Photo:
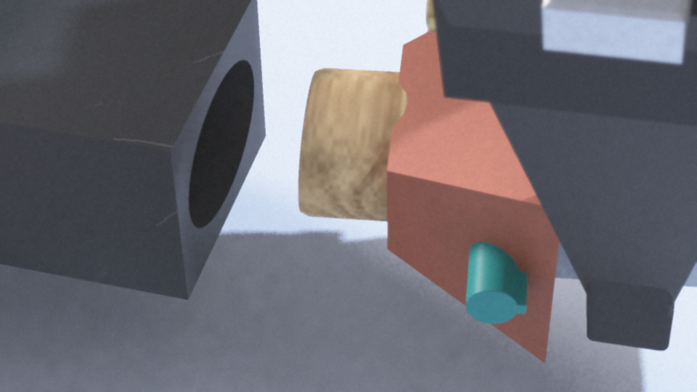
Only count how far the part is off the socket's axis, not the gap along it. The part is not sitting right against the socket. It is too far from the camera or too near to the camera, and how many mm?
Too far from the camera, by 3.1 mm.

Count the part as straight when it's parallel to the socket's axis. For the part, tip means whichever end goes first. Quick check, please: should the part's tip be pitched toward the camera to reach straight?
No

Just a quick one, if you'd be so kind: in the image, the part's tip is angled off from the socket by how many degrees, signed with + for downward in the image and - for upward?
+6°

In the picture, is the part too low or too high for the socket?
It's too high in the picture.
